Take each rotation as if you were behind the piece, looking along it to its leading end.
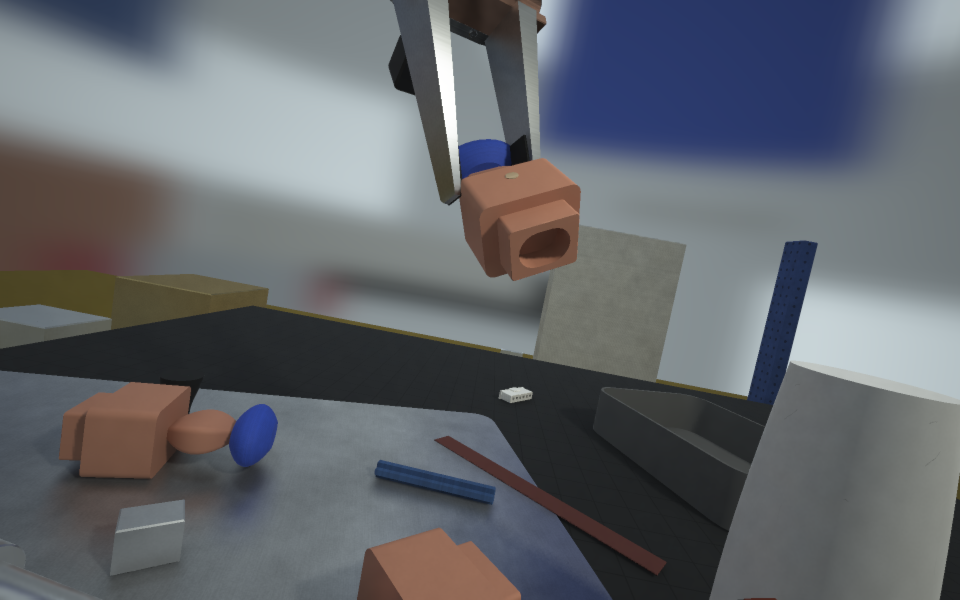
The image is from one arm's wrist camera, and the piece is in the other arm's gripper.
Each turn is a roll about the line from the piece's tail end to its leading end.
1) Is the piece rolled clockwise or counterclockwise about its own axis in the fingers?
clockwise

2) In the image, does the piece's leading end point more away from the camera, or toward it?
toward

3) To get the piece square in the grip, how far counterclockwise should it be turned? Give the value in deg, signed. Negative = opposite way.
29
